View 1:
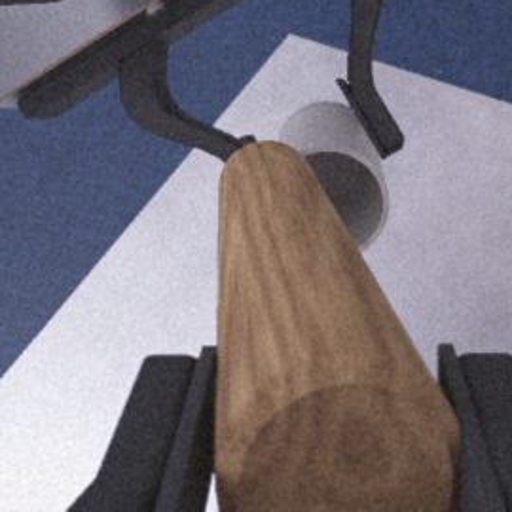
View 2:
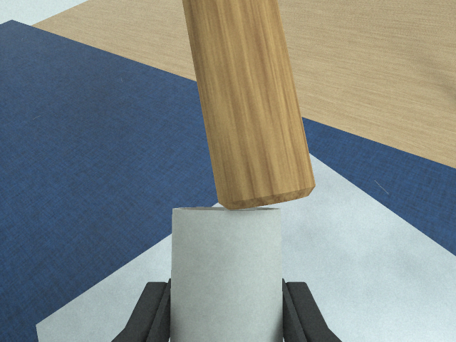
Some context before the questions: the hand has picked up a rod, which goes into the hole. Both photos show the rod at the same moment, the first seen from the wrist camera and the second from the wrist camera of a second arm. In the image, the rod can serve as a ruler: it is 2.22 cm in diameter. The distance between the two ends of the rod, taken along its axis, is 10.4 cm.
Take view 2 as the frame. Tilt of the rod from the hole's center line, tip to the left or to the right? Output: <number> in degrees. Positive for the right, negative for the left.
10

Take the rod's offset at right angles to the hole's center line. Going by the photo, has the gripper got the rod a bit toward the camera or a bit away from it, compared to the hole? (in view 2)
A bit toward the camera, 11 mm.

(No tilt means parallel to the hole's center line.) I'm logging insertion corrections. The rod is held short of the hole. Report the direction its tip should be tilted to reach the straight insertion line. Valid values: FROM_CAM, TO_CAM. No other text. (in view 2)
TO_CAM

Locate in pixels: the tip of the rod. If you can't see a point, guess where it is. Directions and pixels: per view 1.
[266, 186]

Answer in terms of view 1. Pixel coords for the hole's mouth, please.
[327, 204]

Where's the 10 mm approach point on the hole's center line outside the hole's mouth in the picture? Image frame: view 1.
[328, 221]

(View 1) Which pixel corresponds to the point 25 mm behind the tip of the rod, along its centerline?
[274, 217]

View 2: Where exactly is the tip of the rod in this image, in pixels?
[267, 202]

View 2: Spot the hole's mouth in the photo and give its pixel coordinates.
[226, 208]

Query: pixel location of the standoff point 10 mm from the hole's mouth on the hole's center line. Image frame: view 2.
[226, 172]

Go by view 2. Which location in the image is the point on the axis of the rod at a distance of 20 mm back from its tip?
[251, 118]

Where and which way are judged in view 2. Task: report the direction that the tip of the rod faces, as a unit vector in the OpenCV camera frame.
[0.18, 0.98, -0.07]

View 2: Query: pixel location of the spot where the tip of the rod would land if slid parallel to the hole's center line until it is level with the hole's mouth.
[267, 210]

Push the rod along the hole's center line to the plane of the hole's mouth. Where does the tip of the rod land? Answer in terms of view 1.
[266, 183]

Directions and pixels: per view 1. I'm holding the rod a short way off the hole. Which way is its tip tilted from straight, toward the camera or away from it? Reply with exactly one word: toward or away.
away
